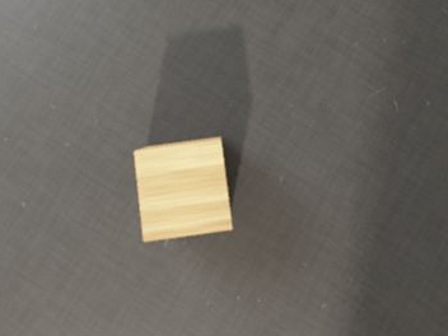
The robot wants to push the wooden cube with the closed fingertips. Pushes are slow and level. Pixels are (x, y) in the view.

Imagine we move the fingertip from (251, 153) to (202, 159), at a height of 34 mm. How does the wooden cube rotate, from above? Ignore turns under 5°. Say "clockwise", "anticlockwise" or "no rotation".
anticlockwise

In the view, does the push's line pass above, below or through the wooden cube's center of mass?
Above it

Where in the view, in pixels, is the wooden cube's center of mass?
(185, 184)

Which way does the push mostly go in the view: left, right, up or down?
left
